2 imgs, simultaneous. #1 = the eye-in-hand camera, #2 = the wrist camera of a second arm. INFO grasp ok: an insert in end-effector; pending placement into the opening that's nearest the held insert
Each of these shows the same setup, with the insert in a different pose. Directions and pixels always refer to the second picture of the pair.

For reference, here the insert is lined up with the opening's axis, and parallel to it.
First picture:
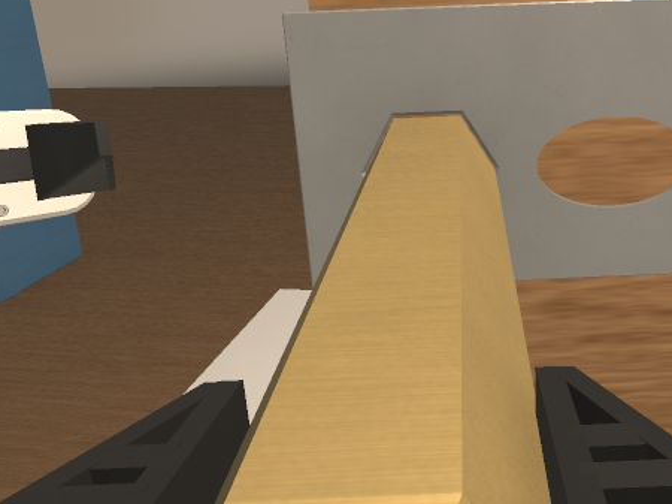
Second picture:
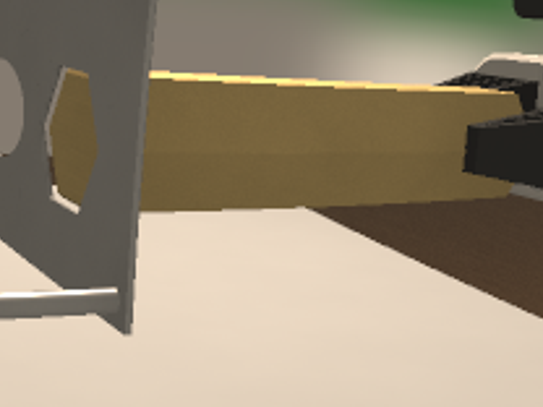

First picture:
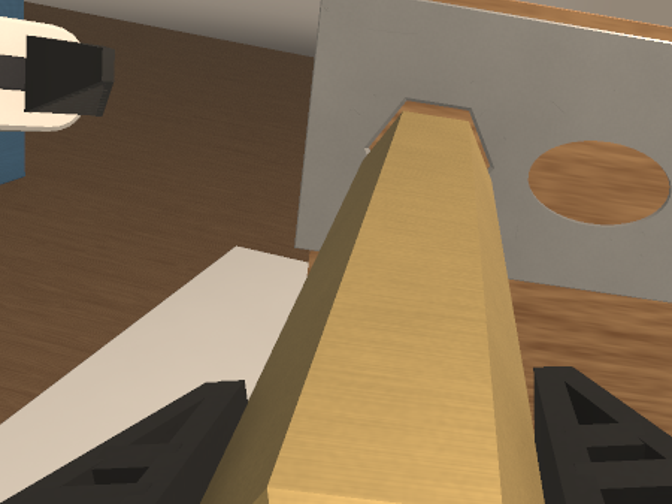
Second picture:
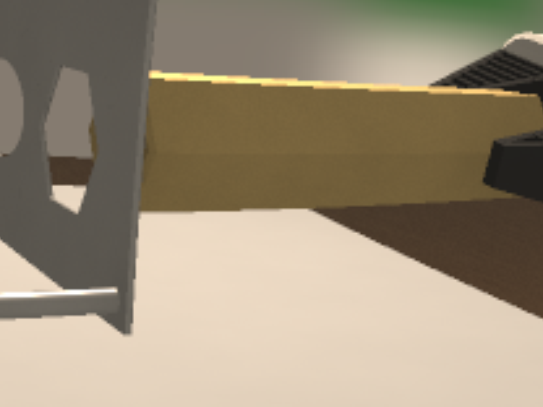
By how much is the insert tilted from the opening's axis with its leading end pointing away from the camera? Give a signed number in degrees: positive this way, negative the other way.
0
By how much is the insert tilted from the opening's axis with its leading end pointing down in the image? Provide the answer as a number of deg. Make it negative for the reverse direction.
0
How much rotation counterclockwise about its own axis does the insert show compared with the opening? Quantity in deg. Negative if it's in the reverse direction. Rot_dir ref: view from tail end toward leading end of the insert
0
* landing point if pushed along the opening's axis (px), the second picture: [74, 138]
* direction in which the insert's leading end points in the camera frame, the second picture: [-0.78, -0.09, -0.62]

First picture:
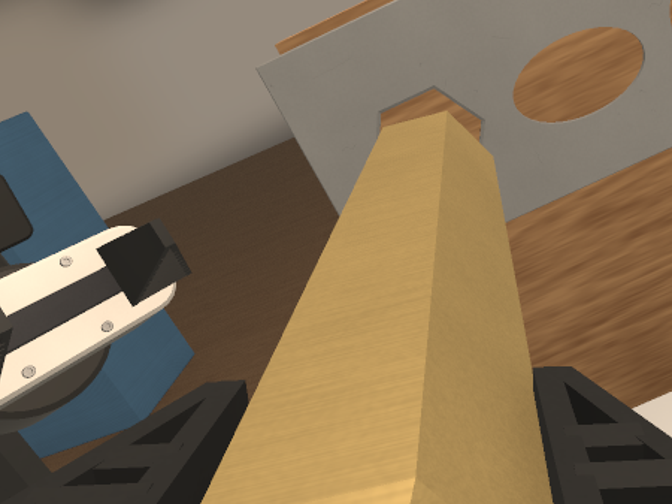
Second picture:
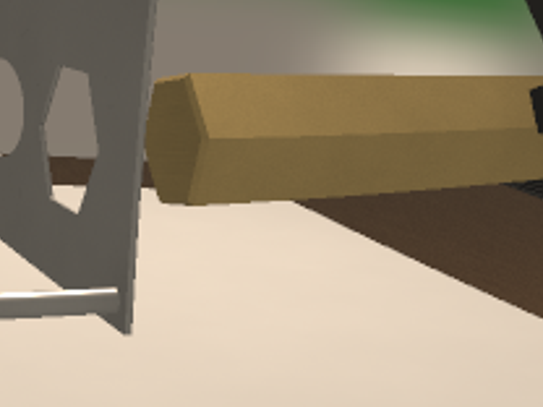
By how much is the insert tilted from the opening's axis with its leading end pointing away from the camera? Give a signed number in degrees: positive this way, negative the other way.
3
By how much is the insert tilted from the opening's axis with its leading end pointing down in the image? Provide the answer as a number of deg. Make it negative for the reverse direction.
2
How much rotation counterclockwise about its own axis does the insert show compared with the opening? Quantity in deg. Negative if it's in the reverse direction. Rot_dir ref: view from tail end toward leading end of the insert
-10
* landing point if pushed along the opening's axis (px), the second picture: [74, 138]
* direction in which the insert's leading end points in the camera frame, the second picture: [-0.81, -0.05, -0.59]
